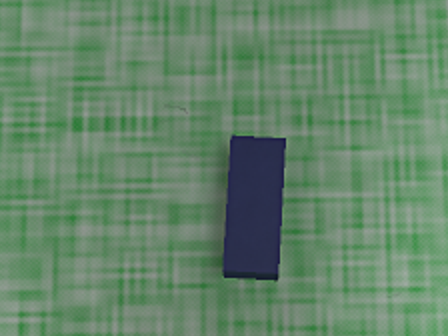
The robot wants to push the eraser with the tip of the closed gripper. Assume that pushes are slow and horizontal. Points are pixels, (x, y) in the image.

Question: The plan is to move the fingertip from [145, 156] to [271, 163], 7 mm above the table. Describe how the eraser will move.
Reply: It slides, and turns clockwise by about 40° (seen from above).
